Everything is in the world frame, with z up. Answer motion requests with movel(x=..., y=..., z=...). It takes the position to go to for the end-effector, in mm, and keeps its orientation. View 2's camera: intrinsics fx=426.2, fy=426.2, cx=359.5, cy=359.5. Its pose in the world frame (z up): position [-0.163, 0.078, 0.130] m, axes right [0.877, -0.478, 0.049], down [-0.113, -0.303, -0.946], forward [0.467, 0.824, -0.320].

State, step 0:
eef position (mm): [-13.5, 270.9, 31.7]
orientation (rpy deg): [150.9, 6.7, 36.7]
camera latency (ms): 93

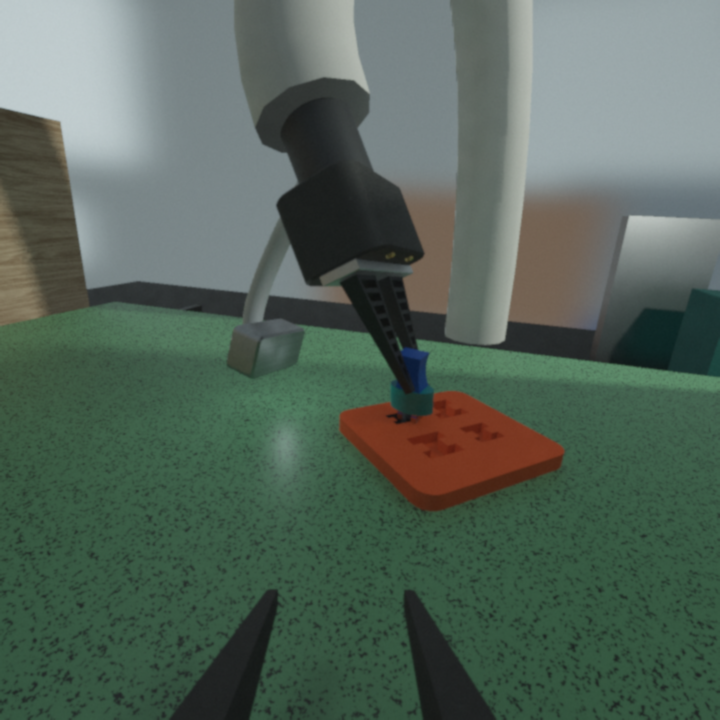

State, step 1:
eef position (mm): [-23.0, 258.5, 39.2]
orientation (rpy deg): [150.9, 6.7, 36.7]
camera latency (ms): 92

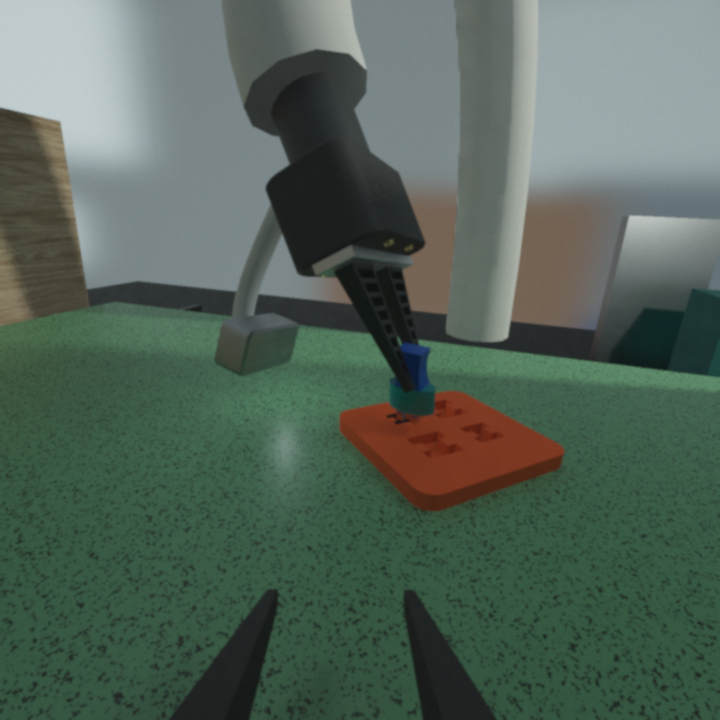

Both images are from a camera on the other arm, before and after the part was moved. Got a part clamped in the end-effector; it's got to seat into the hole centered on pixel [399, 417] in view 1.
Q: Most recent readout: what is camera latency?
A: 92 ms

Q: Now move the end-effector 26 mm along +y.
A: movel(x=-23.0, y=284.5, z=39.2)

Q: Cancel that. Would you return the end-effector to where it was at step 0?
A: movel(x=-13.5, y=270.9, z=31.7)
